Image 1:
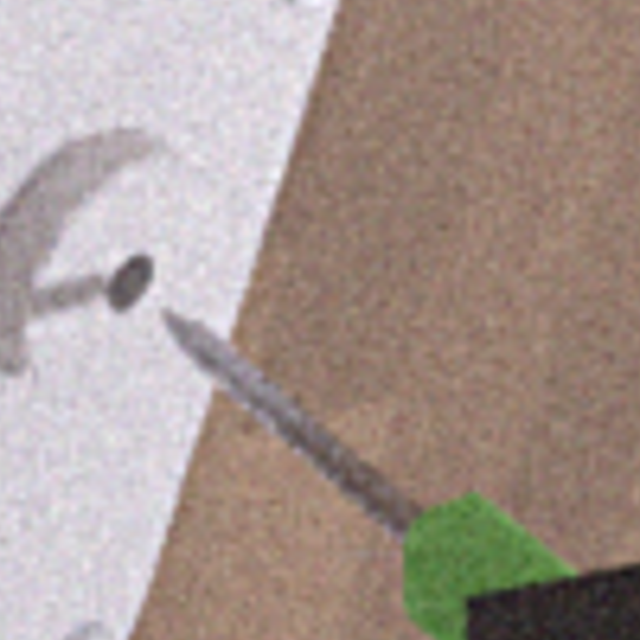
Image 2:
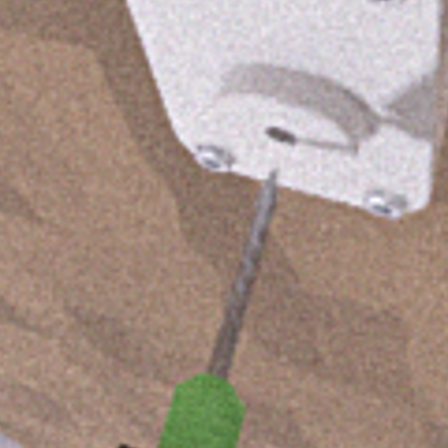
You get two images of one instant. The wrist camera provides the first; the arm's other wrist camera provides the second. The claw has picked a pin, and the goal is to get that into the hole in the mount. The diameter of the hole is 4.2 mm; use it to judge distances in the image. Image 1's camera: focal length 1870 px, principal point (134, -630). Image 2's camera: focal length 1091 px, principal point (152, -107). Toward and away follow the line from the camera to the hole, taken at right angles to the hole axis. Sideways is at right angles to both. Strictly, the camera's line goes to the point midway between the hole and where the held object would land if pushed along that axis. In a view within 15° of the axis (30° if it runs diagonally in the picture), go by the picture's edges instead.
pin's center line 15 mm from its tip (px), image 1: (317, 445)
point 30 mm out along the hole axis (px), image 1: (468, 572)
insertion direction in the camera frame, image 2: [0.34, -0.78, 0.53]
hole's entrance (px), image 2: (281, 135)

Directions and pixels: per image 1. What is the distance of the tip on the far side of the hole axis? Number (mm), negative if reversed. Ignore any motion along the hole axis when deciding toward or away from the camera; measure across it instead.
-0.5
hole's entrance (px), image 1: (130, 282)
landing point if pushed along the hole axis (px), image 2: (285, 137)
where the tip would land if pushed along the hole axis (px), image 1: (126, 281)
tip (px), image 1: (160, 310)
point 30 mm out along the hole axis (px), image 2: (199, 404)
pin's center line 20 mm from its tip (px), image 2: (226, 343)
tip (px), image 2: (276, 165)

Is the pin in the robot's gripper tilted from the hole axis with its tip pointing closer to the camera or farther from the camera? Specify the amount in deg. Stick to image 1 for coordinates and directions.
1° farther

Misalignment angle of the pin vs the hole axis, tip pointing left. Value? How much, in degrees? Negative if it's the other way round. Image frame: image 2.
1
